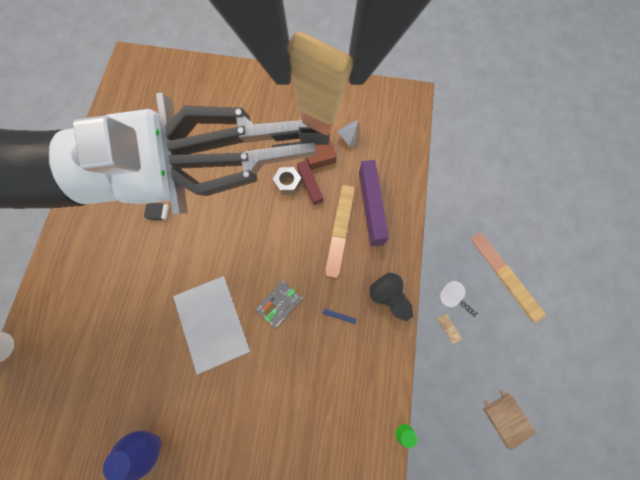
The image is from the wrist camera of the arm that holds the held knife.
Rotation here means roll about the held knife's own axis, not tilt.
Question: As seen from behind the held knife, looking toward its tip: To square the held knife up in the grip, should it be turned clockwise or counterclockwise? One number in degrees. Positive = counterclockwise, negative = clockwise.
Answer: 24.2

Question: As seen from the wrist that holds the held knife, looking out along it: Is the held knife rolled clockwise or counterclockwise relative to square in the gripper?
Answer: Clockwise
